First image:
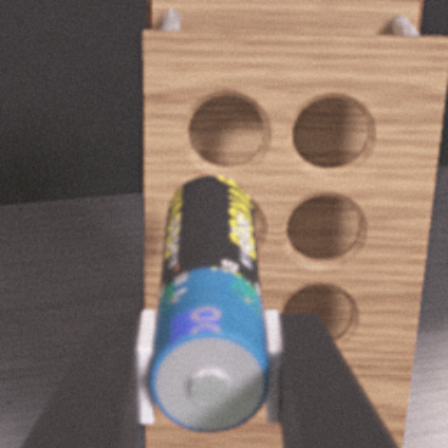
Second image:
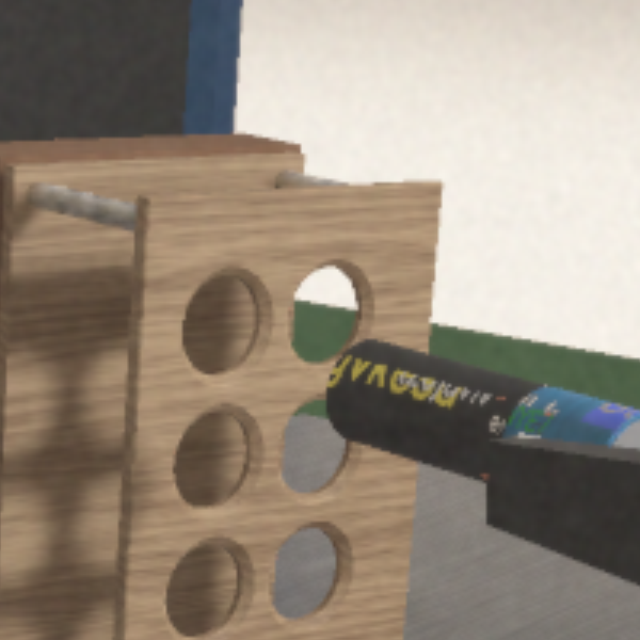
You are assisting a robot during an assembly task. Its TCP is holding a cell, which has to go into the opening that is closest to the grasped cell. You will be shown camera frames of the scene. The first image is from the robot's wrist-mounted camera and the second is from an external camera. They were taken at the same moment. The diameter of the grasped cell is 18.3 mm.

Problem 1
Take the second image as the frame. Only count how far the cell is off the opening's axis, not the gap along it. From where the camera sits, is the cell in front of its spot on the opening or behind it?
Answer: in front
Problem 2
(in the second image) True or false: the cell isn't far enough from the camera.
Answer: True
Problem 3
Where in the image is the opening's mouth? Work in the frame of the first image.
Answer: (226, 134)
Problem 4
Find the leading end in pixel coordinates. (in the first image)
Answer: (210, 214)
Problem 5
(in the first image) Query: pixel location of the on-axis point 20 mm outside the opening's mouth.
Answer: (227, 163)
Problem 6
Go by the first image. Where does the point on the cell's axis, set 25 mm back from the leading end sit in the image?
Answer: (210, 267)
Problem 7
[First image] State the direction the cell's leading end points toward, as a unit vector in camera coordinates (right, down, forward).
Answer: [0.00, -0.41, 0.91]
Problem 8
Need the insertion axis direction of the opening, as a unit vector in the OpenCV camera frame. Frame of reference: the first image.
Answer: [0.00, -0.41, 0.91]
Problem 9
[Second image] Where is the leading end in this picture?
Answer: (363, 390)
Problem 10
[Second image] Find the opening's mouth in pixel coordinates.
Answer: (227, 327)
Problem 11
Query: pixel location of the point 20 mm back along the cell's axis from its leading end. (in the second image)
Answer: (442, 413)
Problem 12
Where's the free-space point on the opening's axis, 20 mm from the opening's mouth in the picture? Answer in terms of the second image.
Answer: (296, 346)
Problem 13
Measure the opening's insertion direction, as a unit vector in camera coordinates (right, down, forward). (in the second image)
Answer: [-0.61, -0.27, 0.75]
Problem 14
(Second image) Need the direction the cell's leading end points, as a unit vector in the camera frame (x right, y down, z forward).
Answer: [-0.61, -0.27, 0.75]
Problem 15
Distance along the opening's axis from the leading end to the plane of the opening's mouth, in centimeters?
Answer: 4.27 cm
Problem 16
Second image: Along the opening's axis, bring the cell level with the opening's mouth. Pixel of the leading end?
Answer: (210, 345)
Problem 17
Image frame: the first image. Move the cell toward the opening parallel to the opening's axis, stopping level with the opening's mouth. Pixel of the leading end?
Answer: (210, 146)
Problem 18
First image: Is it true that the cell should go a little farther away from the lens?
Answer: No
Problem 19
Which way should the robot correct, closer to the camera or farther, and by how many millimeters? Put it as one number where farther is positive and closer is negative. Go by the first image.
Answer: -3.0 mm
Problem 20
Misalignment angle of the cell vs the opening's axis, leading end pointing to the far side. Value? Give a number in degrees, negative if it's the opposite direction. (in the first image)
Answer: 0.0
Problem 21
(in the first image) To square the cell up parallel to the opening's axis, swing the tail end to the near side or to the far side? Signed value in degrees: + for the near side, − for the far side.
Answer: 0.0
